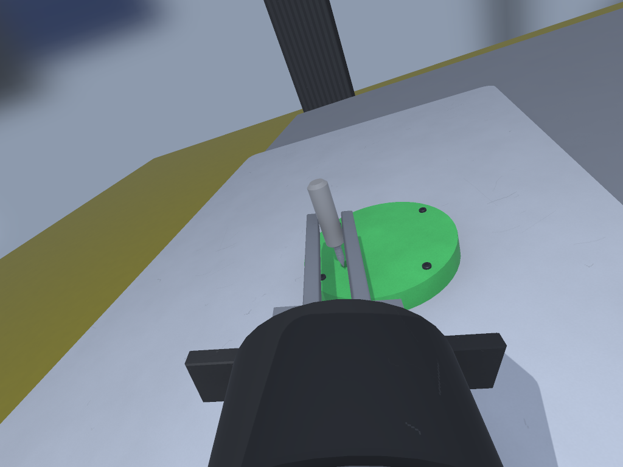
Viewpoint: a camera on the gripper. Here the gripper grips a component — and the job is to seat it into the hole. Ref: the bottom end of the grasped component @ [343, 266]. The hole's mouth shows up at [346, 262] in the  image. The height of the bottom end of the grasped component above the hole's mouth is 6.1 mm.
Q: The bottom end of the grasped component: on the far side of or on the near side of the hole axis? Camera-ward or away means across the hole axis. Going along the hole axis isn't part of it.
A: near side
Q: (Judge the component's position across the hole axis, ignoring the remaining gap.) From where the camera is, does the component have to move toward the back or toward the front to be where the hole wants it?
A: back
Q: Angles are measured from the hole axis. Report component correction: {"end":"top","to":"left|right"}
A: {"end":"top","to":"left"}
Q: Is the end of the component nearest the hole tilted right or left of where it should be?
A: left
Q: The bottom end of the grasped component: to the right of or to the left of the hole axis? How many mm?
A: 2.5 mm left
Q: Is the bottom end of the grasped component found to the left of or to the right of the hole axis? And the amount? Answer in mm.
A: 2.5 mm left
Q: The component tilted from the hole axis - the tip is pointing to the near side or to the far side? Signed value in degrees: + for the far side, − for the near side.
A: 0
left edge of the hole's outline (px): [341, 264]
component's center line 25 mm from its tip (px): [333, 234]
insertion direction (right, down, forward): [0.34, 0.80, 0.50]
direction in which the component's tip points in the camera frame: [0.30, 0.82, 0.49]
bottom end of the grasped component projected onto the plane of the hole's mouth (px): [346, 273]
